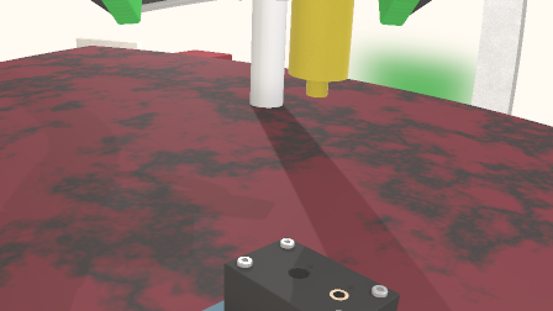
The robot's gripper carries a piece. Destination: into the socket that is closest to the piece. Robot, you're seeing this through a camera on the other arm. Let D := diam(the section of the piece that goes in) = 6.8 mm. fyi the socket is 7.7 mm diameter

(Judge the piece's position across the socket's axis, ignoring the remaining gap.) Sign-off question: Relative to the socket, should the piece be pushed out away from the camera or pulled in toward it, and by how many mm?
Out away from the camera, 3.8 mm
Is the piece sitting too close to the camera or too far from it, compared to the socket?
Too close
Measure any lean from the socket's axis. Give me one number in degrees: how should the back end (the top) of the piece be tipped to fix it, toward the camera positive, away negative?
-4°
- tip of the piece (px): [316, 94]
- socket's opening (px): [298, 272]
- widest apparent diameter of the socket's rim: 21 px
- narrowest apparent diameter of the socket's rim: 11 px
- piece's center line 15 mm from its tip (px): [320, 47]
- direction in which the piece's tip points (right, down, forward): [-0.02, 0.85, 0.52]
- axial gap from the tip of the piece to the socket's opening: 66.8 mm
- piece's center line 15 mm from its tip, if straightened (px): [319, 47]
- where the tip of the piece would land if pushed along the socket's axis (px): [302, 278]
